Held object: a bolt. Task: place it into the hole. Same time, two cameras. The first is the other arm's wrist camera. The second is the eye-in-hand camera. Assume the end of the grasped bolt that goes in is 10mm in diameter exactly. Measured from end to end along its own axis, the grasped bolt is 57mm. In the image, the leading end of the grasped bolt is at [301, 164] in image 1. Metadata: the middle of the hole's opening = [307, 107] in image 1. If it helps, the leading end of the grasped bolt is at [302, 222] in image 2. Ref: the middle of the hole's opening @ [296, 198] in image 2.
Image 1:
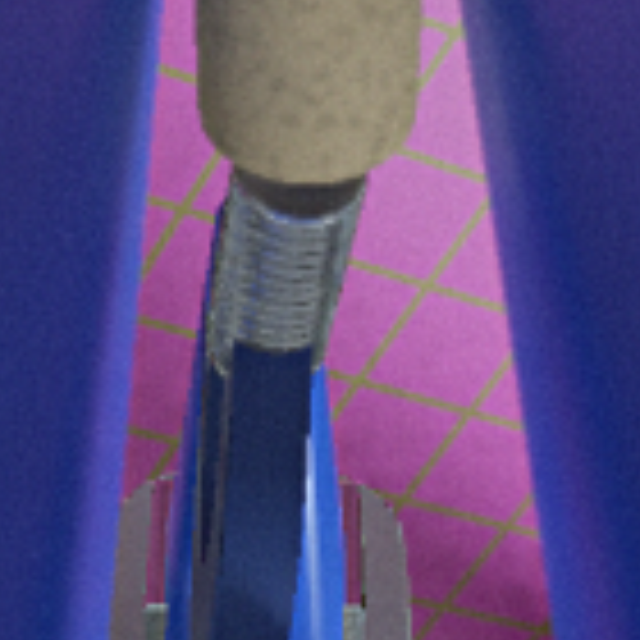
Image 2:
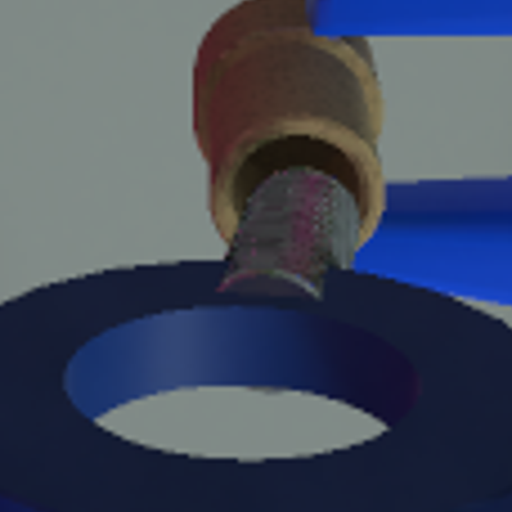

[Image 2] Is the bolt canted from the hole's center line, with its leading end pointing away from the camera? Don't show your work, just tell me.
yes

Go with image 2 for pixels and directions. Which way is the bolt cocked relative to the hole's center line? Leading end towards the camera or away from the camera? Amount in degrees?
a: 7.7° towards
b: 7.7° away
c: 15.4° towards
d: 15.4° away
b

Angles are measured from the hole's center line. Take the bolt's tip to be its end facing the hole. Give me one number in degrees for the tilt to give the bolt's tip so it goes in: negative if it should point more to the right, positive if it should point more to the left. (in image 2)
+8.1°

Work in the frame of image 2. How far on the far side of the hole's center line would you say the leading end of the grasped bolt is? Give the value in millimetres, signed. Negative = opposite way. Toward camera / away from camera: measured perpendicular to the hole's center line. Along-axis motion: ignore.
0
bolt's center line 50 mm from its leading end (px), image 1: [232, 498]
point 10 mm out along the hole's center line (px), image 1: [305, 210]
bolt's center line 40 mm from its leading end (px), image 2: [233, 442]
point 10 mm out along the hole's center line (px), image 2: [302, 252]
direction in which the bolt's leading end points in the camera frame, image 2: [0.16, -0.37, 0.92]
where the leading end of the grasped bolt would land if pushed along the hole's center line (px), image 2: [299, 194]
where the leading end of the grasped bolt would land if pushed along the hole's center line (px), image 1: [301, 109]
